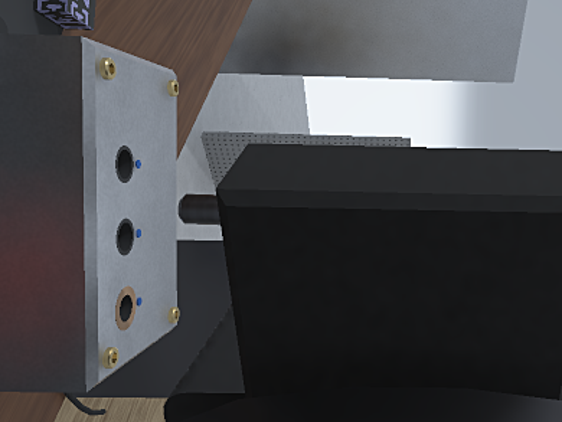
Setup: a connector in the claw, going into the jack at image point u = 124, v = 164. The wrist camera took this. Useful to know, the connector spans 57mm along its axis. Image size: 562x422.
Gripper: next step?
Move the connector 9.3 mm toward the top of the picture and 9.6 mm away from the viewer. Then slide it straight in.
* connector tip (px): [181, 208]
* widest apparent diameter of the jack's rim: 30 px
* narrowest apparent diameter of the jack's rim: 14 px
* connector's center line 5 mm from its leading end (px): [206, 209]
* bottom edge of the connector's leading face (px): [181, 219]
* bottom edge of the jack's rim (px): [124, 179]
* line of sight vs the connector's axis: 71°
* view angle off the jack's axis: 65°
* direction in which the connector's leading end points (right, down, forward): [-1.00, -0.04, -0.08]
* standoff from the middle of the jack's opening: 16.4 mm
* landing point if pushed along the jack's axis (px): [101, 206]
